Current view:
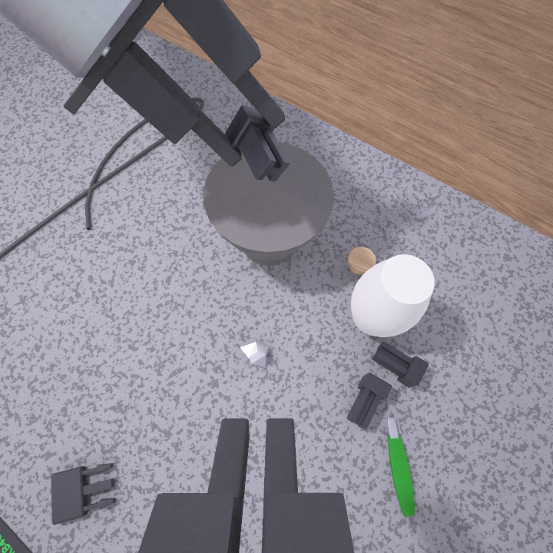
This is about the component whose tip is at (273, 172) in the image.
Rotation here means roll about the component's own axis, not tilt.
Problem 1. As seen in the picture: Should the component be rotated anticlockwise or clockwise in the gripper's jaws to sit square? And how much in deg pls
Clockwise, 19.8°
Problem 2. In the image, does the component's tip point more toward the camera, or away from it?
Toward
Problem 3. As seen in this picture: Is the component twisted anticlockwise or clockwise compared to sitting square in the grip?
Anticlockwise
